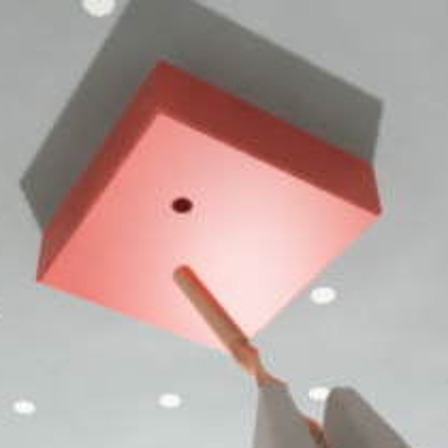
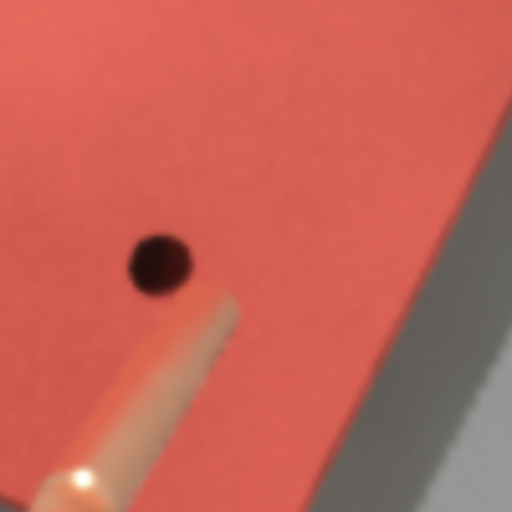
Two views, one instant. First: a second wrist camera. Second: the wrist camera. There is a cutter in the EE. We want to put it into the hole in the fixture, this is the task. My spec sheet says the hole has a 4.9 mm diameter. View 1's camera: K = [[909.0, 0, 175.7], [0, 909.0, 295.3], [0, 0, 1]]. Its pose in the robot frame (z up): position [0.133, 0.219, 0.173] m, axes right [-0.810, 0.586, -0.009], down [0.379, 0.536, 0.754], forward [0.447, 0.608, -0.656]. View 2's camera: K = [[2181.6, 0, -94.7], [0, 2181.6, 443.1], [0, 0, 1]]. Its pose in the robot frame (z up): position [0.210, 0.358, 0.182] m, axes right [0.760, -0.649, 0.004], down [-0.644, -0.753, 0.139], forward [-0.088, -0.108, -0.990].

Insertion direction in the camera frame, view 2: [0.00, -0.14, 0.99]
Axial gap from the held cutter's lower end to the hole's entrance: 22.8 mm

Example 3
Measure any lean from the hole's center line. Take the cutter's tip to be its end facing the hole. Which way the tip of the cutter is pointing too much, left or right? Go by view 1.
It points too much to the left.

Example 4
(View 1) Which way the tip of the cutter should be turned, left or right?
It should be turned to the right.
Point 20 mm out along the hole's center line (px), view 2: [197, 285]
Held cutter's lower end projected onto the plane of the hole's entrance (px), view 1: [181, 200]
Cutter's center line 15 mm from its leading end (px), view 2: [144, 406]

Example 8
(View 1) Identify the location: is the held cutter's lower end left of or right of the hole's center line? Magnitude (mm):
0.1 mm left
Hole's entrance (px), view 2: [161, 267]
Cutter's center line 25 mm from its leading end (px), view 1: [230, 334]
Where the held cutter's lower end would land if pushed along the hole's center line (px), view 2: [163, 288]
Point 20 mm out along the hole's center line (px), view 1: [181, 268]
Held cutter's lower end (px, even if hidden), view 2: [206, 312]
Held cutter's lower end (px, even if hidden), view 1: [181, 273]

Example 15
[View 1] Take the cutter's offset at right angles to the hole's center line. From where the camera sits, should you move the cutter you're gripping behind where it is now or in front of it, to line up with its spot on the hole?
Behind

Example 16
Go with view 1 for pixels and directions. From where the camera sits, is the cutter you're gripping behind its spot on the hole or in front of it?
In front
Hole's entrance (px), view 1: [182, 205]

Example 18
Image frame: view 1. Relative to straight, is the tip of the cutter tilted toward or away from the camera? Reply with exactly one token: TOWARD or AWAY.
AWAY

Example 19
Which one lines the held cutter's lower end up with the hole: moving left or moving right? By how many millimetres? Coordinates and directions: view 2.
0.2 mm left
